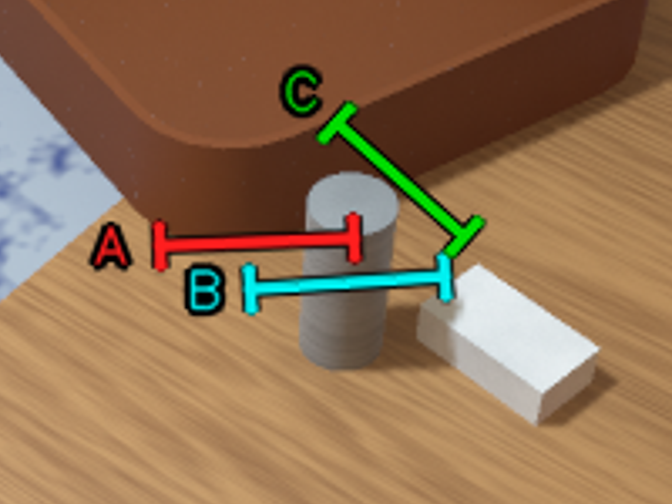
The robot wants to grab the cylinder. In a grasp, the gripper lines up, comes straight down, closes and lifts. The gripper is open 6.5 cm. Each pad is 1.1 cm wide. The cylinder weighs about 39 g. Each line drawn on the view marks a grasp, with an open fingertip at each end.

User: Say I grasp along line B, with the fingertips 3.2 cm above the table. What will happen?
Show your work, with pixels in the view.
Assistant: Open fingertips: (250, 289) and (444, 276)
Way in: clear.
The fingers overlap it by 3.2 cm from their tips.
Width at the pads: 2.8 cm
Once gripped, the pads press on it head-on.
Weight: about 39 g
Center of mass: (346, 274), 0.4 cm horizontally from the middle of where it's gripped
The pads can hold that.
Answer: It's held firmly, and lifts cleanly.
